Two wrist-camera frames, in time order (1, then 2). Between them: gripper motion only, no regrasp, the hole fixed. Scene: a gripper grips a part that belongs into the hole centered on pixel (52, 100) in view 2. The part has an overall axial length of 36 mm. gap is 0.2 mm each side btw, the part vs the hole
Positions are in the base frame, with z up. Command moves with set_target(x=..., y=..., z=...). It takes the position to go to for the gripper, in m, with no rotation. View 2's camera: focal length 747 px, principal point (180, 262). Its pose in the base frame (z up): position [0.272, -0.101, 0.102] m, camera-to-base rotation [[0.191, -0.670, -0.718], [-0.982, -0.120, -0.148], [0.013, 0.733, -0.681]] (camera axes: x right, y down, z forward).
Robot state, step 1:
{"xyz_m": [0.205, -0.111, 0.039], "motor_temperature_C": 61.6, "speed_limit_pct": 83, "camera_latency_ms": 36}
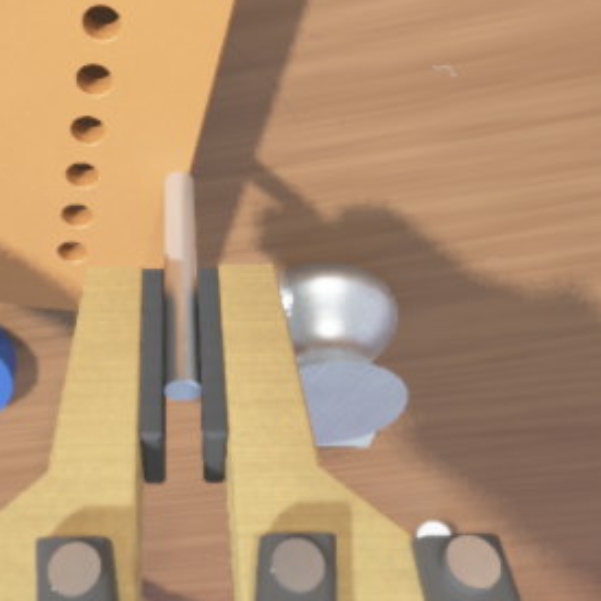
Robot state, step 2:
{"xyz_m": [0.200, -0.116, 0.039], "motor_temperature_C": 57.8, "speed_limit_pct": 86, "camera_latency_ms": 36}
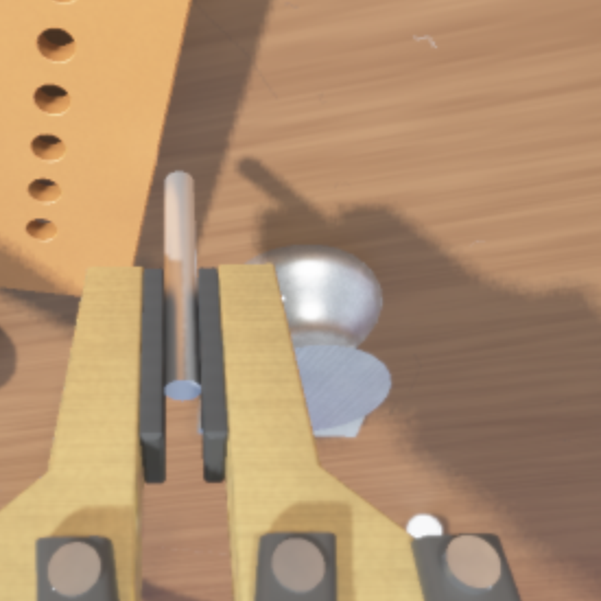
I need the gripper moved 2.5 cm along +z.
set_target(x=0.200, y=-0.116, z=0.064)
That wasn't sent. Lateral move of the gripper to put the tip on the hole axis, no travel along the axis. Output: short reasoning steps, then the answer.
Now at [0.200, -0.116, 0.039]
Move by [0.011, 0.019, 0.000]
x: 0.200 + 0.011 = 0.211
y: -0.116 + 0.019 = -0.097
z: 0.039 + 0.000 = 0.039
Final answer: set_target(x=0.211, y=-0.097, z=0.039)
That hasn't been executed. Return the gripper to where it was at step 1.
set_target(x=0.205, y=-0.111, z=0.039)
